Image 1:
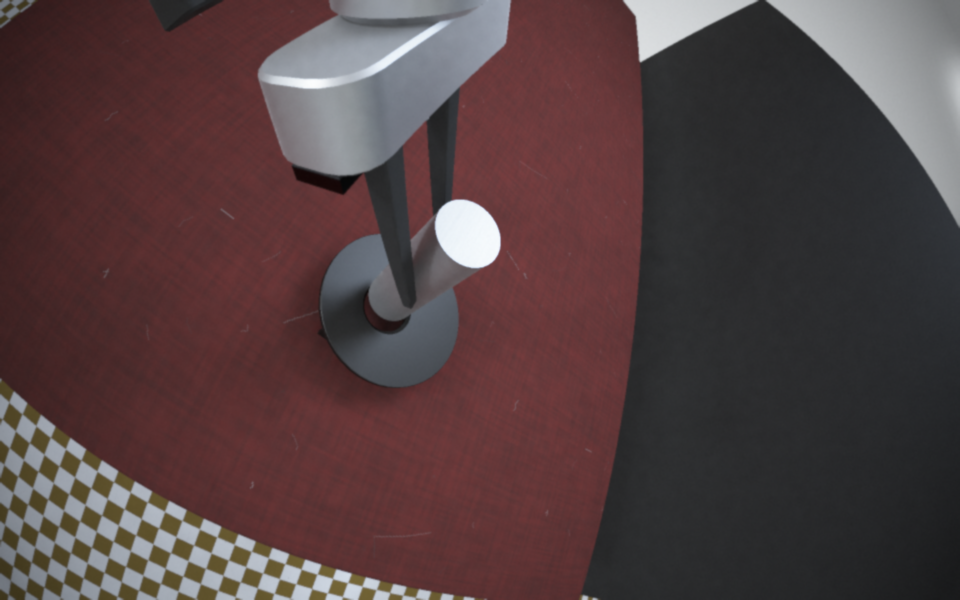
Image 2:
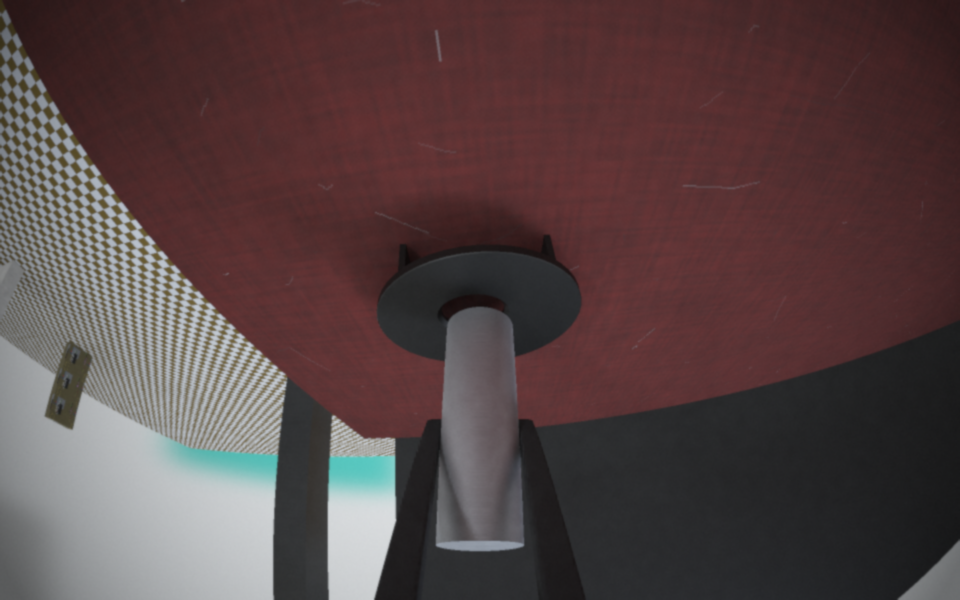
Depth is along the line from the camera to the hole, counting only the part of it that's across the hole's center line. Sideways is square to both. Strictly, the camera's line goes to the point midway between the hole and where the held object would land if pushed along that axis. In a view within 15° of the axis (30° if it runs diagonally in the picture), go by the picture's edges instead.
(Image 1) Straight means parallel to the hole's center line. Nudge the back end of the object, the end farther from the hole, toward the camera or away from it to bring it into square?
Away from it
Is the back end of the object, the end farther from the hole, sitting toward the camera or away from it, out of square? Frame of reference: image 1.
Toward the camera
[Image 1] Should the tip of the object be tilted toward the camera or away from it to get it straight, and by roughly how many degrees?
Toward the camera, 8°
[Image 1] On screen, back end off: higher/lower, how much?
Higher, 5°
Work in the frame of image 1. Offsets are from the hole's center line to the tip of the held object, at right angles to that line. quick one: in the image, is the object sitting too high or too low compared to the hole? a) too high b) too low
a
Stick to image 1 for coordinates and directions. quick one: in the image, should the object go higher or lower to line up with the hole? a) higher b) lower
b
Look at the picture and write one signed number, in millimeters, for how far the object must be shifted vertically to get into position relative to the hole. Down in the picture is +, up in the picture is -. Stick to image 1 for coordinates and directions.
+4.5 mm
